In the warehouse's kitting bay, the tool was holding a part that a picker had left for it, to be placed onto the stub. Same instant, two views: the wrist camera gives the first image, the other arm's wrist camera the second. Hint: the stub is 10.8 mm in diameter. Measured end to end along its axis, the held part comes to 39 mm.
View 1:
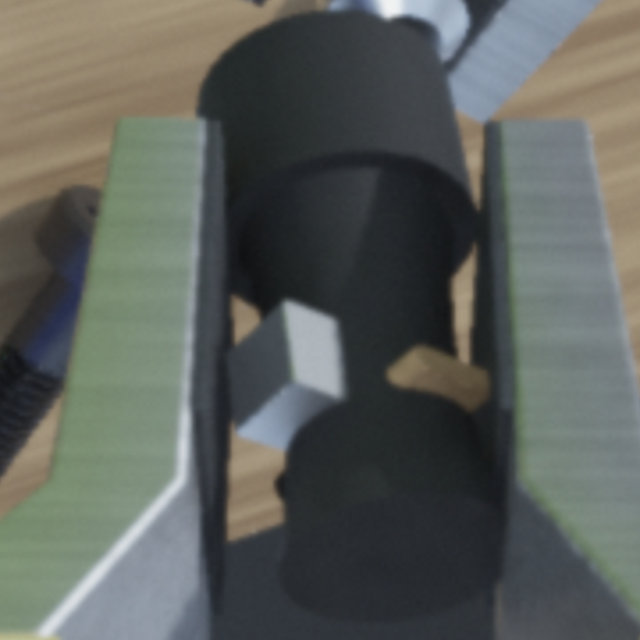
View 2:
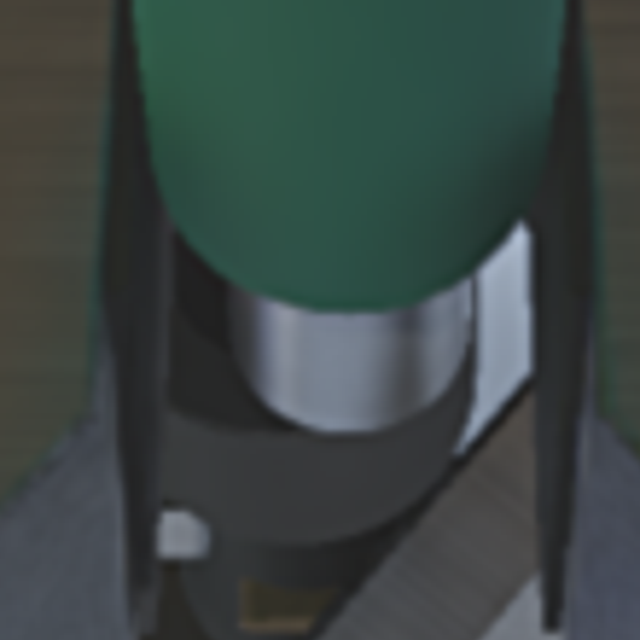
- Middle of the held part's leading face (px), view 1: (322, 99)
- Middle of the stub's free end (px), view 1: (397, 47)
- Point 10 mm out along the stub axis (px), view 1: (412, 150)
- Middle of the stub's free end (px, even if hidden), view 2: (349, 336)
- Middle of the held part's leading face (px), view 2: (282, 255)
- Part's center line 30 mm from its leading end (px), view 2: (306, 493)
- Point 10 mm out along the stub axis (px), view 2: (349, 417)
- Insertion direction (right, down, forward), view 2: [0.00, -0.43, -0.90]
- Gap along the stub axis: 3 mm
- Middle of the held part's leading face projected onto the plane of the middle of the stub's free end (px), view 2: (281, 232)
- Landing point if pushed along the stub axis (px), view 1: (319, 73)

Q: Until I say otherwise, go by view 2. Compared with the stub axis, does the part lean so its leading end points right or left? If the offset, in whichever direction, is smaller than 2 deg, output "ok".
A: ok

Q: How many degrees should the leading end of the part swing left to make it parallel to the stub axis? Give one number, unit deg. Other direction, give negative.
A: -1

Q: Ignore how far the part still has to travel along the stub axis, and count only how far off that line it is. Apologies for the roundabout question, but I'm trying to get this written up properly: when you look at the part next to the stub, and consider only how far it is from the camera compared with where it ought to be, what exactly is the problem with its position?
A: It's too far from the camera

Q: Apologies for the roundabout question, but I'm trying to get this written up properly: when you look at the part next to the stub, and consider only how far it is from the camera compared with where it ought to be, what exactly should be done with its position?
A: Move it closer to the camera

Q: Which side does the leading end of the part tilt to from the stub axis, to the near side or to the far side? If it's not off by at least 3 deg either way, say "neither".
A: neither
